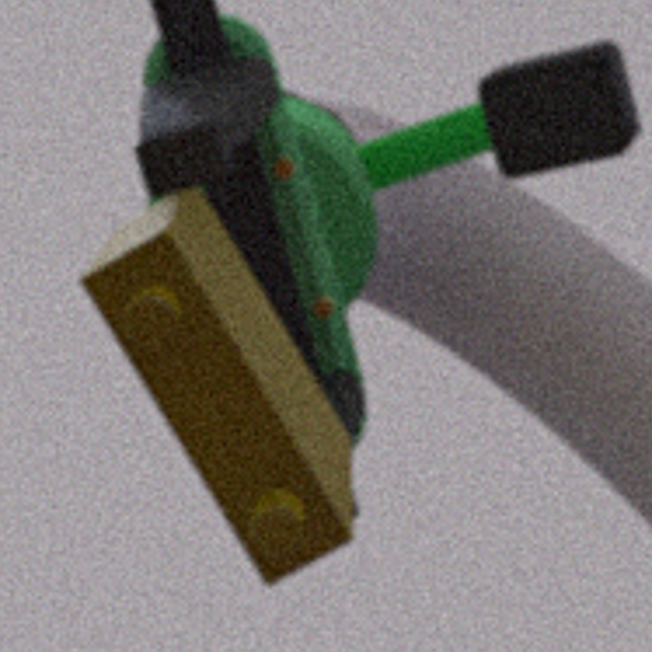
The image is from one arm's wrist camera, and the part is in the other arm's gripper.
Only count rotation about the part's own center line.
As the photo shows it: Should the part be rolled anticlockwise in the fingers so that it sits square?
No
